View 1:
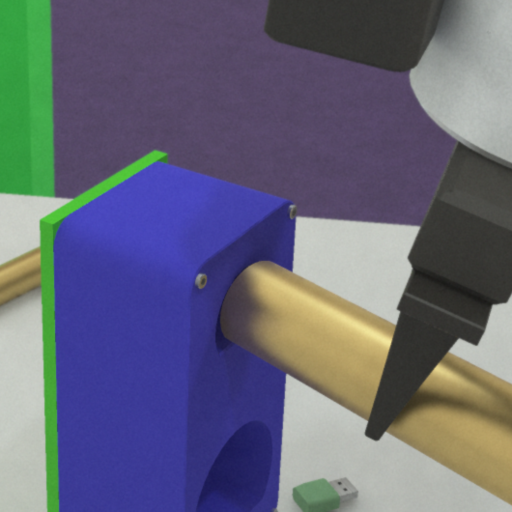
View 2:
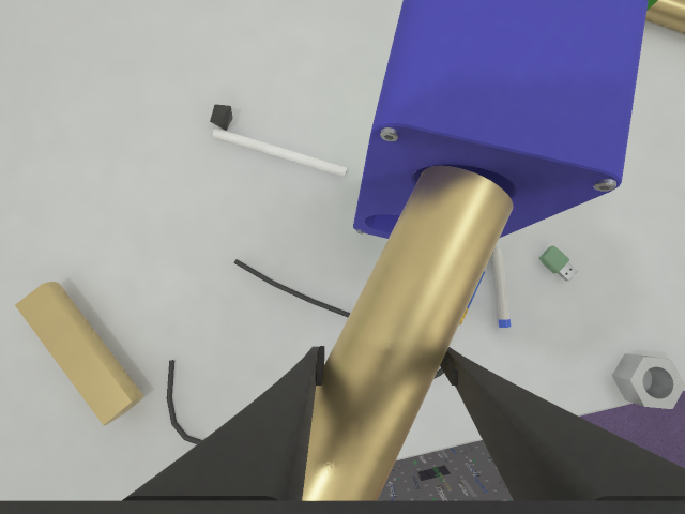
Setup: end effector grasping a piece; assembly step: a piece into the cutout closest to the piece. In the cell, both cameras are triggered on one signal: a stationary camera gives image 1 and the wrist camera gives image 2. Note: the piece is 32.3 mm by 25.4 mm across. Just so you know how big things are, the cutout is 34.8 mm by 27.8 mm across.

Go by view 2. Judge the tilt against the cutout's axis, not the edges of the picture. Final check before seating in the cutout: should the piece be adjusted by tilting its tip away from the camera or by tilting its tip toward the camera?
It should be adjusted by tilting its tip 4° toward the camera.
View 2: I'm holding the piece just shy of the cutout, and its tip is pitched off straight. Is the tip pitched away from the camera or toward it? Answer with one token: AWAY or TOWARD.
AWAY
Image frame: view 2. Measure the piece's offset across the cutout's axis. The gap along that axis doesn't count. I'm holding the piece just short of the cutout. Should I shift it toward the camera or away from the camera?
I should shift it away from the camera.
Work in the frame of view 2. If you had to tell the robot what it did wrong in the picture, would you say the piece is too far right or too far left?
I'd say it's too far right.
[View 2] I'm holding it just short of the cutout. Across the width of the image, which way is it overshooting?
To the right.
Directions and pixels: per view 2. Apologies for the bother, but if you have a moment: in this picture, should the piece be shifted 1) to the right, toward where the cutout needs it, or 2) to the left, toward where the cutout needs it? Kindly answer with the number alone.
2
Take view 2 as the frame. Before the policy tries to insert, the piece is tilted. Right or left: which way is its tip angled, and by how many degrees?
Right, 13 degrees
